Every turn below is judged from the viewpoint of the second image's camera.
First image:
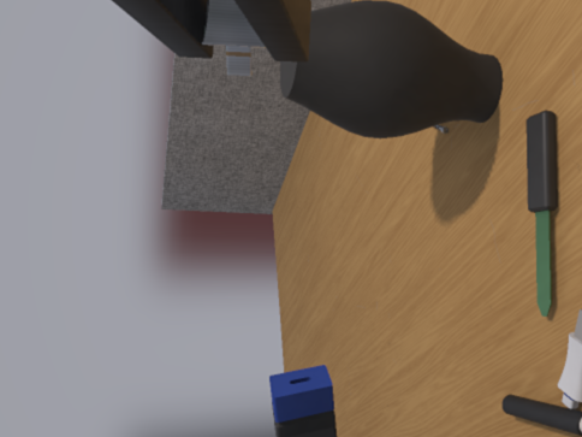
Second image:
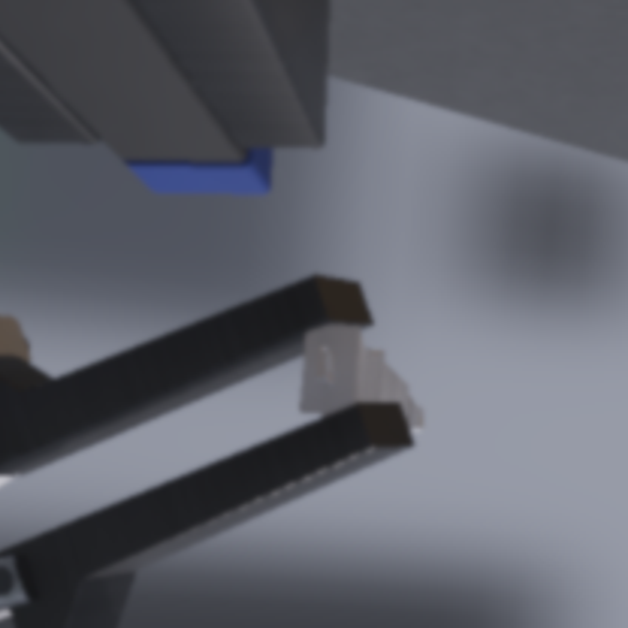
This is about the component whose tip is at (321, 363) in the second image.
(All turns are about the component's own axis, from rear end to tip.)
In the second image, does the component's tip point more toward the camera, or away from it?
toward
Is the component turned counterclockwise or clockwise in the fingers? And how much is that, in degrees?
clockwise, 23°
